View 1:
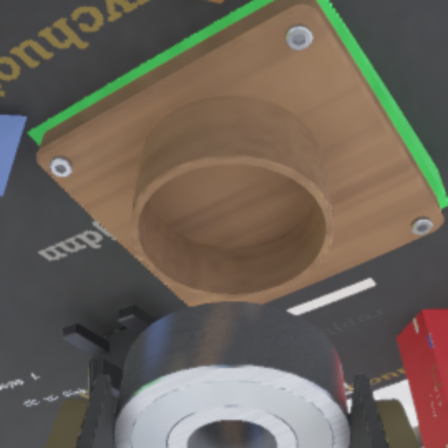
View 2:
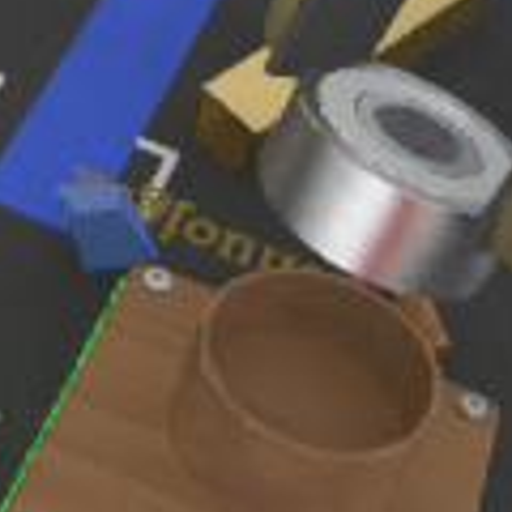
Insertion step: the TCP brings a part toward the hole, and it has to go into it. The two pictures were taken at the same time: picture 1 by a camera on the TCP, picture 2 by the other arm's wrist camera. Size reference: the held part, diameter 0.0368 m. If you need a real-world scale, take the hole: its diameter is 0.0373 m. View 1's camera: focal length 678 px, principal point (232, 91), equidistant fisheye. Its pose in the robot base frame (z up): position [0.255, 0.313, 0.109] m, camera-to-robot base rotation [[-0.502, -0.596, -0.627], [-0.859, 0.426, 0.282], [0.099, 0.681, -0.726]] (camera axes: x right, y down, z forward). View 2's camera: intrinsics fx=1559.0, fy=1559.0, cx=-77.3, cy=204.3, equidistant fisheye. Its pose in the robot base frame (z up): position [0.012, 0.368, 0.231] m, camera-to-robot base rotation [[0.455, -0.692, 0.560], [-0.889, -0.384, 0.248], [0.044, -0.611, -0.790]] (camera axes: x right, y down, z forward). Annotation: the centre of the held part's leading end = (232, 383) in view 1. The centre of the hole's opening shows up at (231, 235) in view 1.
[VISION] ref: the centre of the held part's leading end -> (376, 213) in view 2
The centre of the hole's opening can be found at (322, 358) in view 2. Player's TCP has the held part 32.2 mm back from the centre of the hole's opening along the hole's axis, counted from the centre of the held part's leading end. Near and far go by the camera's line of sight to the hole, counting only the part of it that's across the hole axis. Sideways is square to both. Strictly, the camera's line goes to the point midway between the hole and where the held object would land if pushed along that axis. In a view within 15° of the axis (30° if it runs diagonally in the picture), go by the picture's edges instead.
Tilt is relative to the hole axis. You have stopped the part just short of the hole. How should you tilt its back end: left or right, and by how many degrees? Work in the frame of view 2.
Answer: Left, 5°

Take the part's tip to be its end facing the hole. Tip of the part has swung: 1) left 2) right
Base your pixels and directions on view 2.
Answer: 1

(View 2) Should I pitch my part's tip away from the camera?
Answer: Yes.

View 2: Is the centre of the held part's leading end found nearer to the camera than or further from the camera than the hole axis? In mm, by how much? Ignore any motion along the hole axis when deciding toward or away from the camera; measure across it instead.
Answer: 2 mm nearer

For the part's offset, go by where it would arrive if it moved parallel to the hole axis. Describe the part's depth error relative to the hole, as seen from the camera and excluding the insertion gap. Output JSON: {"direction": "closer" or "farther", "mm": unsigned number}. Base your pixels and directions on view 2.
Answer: {"direction": "closer", "mm": 2}
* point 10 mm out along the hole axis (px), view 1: (231, 274)
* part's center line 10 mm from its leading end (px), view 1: (232, 427)
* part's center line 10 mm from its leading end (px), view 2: (406, 157)
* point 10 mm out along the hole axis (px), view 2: (341, 314)
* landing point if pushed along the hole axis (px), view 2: (310, 365)
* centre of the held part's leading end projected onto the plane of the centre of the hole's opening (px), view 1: (232, 245)

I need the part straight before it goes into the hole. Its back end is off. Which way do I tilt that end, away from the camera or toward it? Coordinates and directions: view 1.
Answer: Away from the camera.

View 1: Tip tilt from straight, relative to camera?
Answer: 12° away from the camera.

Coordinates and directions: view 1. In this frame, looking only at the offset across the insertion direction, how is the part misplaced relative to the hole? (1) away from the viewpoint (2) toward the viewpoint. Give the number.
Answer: 1

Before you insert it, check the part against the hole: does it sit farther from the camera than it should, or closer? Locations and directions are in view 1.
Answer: Farther
